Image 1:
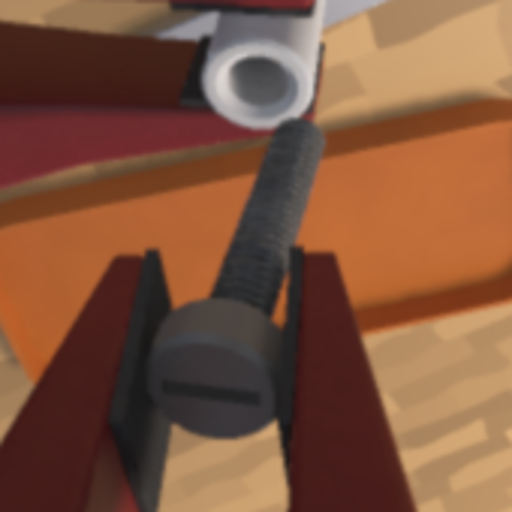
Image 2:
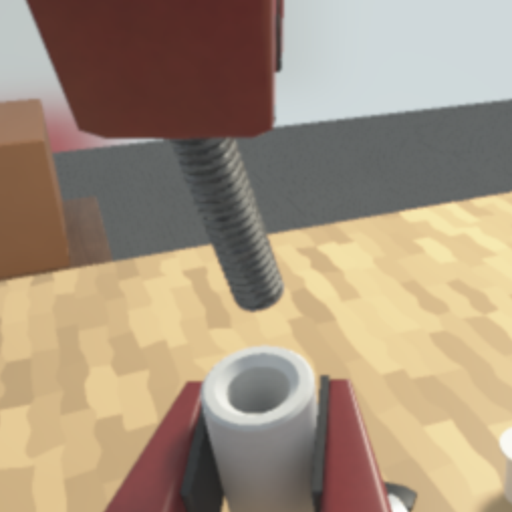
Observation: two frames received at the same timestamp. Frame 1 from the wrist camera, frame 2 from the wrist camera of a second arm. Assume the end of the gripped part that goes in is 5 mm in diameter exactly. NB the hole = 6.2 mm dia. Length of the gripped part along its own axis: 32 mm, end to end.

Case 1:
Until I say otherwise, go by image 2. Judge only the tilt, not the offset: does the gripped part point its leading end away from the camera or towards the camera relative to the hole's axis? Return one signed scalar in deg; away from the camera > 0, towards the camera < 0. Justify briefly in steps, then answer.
If it were straight, the gripped part would be seen about 51° from end-on
It's seen about 48° from end-on
Its rear end leans 51 - 48 = 3° towards the camera, so its leading end points away from the camera
Answer: 3
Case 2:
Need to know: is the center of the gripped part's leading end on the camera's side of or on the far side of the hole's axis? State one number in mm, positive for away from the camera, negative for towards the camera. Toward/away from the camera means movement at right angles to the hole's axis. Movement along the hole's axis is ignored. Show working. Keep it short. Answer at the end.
Image 2: leading end at (259, 294), hole at (257, 382)
Image 1: leading end at (299, 138), hole at (257, 86)
Let g be the gap along the axis, d the offset away from image 2's camera, and s the offset to the right in image 2
s ≈ 1.6 mm
In image 2 it looks 8.1 mm out along the axis: 0.69 g + 0.72 d - 0.01 s = 8.1
In image 1 it looks 3.9 mm out along the axis: 0.61 g - 0.34 d + 0.72 s = 3.9
Solving: g = 7.0 mm, d = 4.5 mm
Answer: 4.5
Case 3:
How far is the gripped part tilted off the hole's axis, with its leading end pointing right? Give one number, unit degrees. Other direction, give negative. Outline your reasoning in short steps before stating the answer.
Leading end at (259, 294)
10 mm back along its center line: (229, 213)
If it were straight, that would be at (246, 205)
The difference has a component of 17.2 px left
At about 11.79 px/mm, that's 17.2 / 11.79 = 1.5 mm
Its rear end leans asin(1.5 / 10) = 9° that way, so its leading end points right
Answer: 9
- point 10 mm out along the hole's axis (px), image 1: (243, 153)
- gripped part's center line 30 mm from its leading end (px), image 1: (218, 372)
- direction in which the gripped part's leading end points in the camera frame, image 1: [0.14, -0.47, 0.87]
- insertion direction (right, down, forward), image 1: [0.05, -0.59, 0.81]
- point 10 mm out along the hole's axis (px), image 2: (243, 303)
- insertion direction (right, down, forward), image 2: [0.03, 0.80, 0.60]
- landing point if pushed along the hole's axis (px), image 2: (268, 347)
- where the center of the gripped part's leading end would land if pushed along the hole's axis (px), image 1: (306, 93)
